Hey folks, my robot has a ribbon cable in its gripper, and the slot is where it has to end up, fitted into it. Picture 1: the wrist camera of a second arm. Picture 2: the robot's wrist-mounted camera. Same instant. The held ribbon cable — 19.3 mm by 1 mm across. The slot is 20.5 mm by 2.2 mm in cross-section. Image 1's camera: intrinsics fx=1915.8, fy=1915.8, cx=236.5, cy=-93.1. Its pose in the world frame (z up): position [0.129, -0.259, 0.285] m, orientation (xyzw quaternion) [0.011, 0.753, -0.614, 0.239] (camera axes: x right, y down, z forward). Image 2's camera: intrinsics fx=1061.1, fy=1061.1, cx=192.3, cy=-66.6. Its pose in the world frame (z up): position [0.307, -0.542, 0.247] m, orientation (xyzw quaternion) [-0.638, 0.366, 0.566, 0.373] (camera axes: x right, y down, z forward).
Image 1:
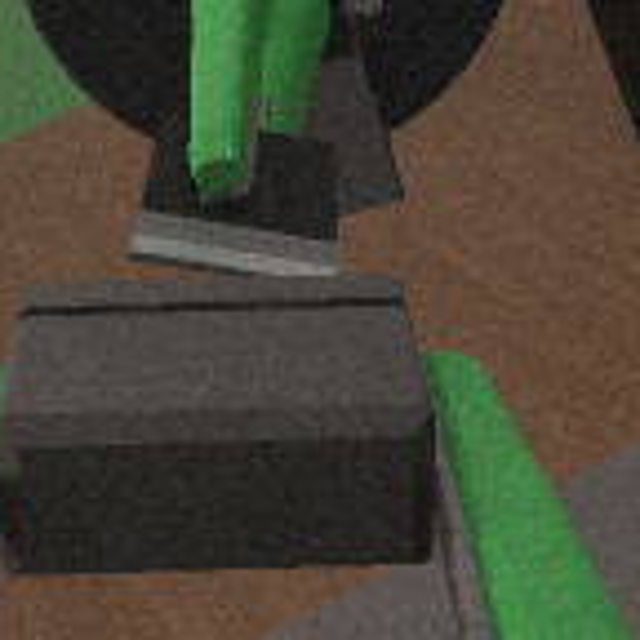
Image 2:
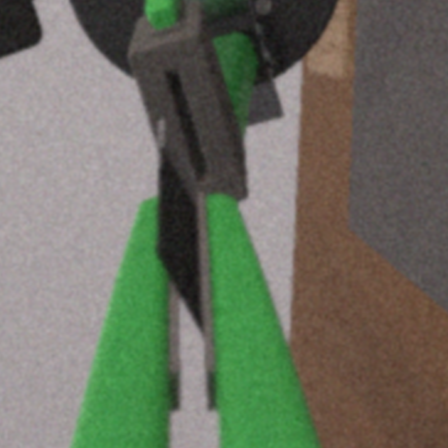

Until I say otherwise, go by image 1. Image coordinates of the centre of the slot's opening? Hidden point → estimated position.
[213, 347]
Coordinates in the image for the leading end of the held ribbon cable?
[234, 272]
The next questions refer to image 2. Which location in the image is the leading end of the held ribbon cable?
[189, 171]
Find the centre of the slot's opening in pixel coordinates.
[188, 126]
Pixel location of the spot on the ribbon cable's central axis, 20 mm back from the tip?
[191, 234]
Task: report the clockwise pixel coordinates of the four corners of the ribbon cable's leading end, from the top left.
[158, 121], [164, 119], [219, 219], [214, 222]
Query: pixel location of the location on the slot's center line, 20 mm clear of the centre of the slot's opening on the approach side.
[184, 173]
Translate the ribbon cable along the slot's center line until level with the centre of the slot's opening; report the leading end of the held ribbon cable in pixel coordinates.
[191, 137]
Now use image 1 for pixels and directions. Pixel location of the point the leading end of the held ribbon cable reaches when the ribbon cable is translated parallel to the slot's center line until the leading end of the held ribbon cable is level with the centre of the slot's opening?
[238, 346]
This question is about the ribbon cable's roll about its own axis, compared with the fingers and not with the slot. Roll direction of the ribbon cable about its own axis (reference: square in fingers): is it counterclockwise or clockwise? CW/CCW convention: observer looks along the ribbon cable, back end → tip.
counterclockwise
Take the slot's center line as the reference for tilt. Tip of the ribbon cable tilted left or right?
Left
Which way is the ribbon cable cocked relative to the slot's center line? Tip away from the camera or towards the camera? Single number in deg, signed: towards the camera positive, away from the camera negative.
+2
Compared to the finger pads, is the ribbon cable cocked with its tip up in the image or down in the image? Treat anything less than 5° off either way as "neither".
neither
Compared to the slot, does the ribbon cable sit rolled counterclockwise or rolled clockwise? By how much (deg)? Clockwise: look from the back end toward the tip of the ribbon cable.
10° counterclockwise
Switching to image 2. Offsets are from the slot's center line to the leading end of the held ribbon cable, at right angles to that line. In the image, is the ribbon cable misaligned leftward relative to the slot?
No
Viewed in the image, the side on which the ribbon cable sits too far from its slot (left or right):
Right
